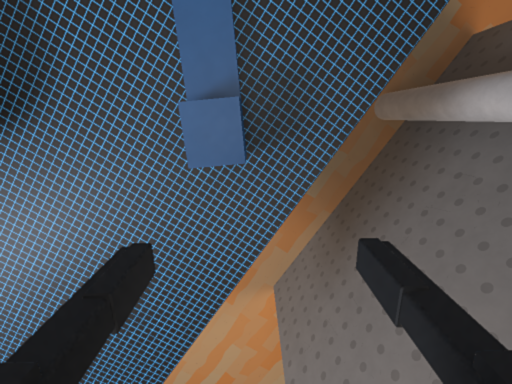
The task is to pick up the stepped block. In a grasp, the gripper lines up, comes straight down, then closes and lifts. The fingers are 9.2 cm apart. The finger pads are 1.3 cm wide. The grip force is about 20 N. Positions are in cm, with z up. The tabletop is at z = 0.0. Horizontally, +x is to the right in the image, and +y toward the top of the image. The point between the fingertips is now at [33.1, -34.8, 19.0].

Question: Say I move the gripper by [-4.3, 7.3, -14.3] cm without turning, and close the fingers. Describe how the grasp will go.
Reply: It's held firmly, and lifts cleanly.

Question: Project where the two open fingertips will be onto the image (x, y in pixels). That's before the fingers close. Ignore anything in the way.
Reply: [156, 104] and [257, 102]

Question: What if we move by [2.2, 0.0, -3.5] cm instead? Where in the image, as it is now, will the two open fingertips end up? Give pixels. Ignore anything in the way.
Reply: [213, 227] and [371, 223]

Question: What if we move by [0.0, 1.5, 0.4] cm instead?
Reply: [147, 230] and [363, 226]

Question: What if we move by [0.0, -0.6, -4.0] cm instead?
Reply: [179, 232] and [330, 229]

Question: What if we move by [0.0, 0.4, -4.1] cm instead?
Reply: [178, 216] and [331, 213]

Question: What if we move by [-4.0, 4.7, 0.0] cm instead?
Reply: [41, 154] and [270, 150]

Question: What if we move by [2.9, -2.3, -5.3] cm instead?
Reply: [229, 246] and [365, 243]

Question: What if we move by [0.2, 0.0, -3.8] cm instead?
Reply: [181, 225] and [335, 221]
